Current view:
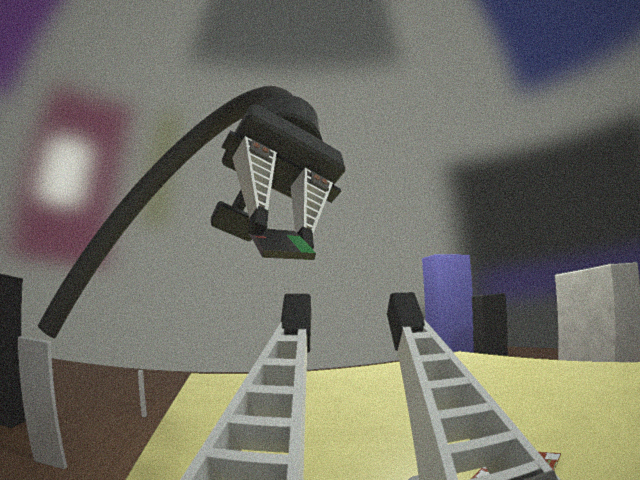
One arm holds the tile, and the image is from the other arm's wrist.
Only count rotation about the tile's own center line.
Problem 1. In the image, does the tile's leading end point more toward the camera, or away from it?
toward

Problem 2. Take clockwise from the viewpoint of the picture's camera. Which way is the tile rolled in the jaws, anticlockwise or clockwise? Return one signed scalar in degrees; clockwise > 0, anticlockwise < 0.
-18

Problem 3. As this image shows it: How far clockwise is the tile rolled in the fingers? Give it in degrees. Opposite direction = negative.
-18

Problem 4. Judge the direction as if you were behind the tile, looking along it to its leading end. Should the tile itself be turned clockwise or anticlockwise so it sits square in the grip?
anticlockwise
